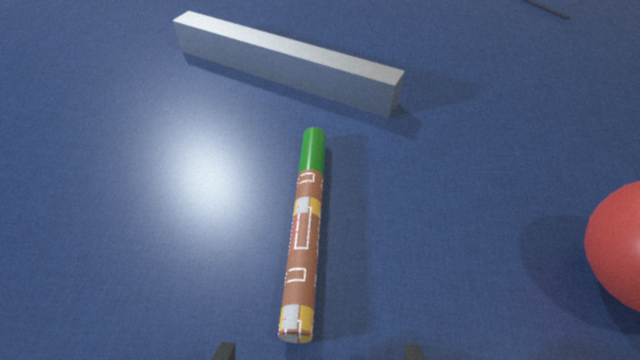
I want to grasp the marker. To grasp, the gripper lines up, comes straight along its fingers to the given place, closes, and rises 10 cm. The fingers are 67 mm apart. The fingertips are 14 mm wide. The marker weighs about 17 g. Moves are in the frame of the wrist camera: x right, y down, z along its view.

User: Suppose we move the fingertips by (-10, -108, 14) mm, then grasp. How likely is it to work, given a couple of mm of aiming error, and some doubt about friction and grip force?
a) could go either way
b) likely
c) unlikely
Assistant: c

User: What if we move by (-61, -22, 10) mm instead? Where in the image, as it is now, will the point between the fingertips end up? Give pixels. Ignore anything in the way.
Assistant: (175, 297)

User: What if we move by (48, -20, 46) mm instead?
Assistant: (411, 278)
